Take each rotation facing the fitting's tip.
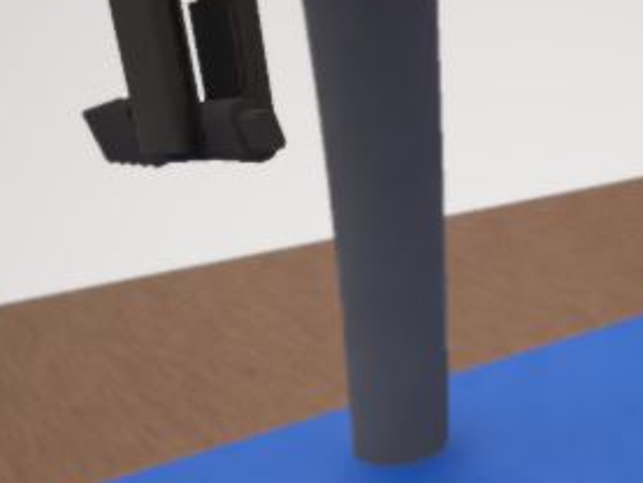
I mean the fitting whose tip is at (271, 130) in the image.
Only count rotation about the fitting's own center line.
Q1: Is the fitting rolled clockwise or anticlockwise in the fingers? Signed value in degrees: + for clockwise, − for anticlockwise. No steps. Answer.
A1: -17

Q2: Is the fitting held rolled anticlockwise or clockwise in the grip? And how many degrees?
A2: Anticlockwise, 17°
